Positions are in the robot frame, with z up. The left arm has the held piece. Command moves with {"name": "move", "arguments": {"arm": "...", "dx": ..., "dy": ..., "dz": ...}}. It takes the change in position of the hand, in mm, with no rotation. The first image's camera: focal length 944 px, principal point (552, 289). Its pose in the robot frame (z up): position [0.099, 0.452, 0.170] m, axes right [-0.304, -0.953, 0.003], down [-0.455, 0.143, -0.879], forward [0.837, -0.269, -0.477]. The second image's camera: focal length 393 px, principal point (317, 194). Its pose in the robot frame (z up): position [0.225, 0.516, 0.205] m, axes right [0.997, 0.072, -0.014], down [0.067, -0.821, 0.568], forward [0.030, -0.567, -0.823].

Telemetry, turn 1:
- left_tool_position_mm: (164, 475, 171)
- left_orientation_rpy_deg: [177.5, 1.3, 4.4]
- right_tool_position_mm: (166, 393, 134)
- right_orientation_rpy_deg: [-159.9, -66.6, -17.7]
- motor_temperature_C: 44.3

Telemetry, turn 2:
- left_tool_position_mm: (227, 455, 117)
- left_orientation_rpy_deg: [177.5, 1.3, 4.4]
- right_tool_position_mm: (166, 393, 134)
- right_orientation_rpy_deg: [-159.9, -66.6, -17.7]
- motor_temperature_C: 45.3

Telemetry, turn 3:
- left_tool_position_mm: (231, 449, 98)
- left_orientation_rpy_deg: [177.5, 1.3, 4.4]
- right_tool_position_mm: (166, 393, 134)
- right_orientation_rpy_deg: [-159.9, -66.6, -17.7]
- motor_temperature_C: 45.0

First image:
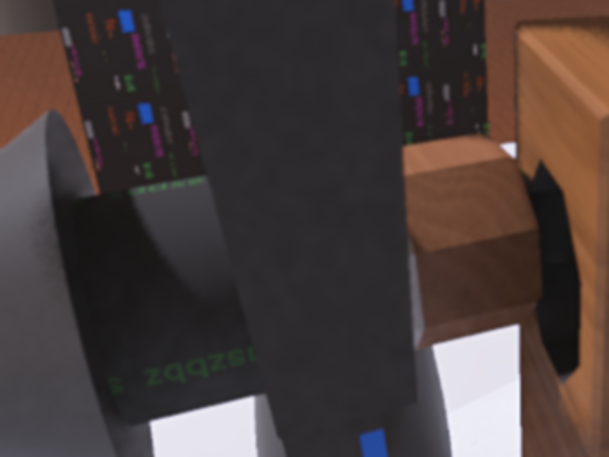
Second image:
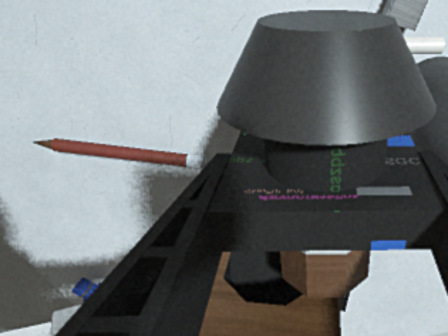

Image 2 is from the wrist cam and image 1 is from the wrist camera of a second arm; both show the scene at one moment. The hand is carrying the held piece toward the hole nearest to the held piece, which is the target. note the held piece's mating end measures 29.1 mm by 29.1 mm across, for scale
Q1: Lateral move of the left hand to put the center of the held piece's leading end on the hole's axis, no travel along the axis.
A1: {"name": "move", "arguments": {"arm": "left", "dx": -19, "dy": 1, "dz": 1}}
